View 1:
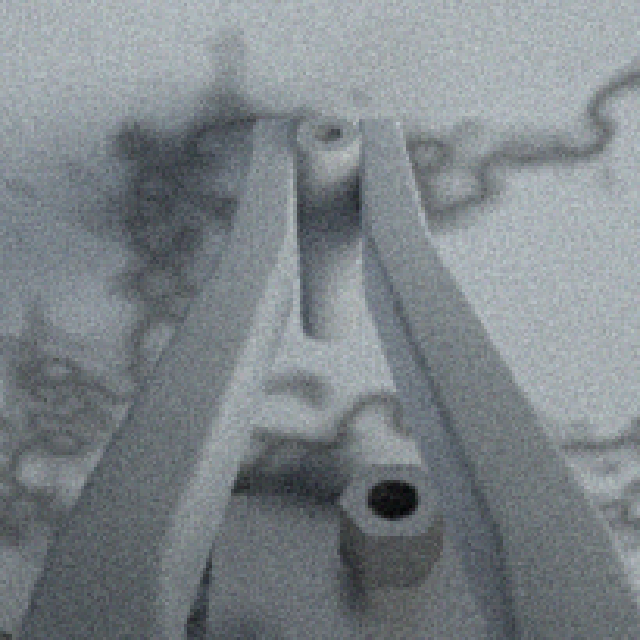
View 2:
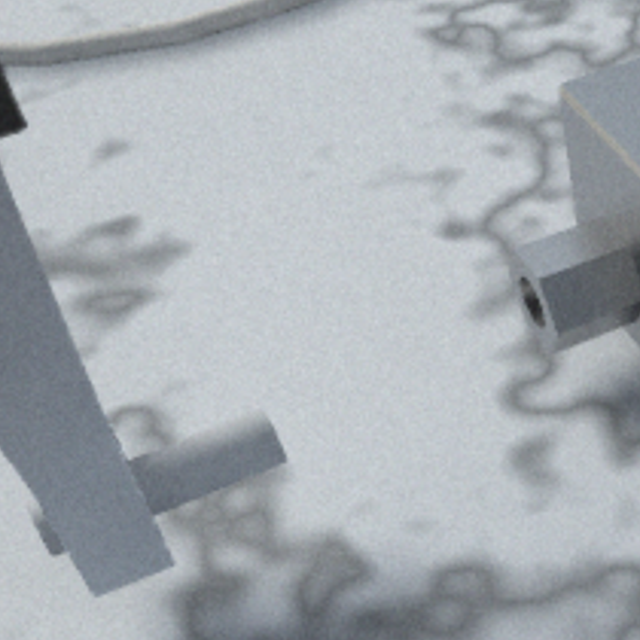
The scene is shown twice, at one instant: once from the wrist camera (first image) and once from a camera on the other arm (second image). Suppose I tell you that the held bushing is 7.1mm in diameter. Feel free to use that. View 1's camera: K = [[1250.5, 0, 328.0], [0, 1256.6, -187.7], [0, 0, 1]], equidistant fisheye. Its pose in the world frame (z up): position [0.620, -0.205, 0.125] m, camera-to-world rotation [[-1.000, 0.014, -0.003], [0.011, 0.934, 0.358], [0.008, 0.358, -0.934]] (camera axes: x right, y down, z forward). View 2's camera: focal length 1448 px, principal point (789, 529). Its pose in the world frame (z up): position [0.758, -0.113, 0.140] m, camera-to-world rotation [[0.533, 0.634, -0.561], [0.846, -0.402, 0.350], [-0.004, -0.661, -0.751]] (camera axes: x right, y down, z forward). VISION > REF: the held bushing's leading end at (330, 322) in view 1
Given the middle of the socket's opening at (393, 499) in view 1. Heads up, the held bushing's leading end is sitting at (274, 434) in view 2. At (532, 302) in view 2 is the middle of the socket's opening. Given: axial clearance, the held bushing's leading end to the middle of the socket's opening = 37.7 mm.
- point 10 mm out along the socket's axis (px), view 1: (394, 455)
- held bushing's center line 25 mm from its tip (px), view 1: (327, 154)
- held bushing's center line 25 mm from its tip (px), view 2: (63, 519)
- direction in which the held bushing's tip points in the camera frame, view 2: [0.84, -0.41, 0.35]
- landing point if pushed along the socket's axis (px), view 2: (557, 324)
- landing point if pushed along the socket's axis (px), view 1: (333, 512)
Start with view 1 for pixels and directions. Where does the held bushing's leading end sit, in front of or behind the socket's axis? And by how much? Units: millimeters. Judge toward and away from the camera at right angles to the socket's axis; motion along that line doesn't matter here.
in front, 2.4 mm
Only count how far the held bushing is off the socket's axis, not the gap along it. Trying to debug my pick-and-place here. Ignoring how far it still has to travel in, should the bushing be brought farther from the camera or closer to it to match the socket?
Farther
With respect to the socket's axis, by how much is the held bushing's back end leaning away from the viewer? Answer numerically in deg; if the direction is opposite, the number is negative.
+1
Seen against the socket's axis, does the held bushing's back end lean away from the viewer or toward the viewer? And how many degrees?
away, 1 degree
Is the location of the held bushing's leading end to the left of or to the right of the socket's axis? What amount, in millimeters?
left, 8.1 mm
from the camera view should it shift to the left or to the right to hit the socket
to the right
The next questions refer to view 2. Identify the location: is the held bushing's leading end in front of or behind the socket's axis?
in front
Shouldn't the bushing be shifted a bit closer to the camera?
No
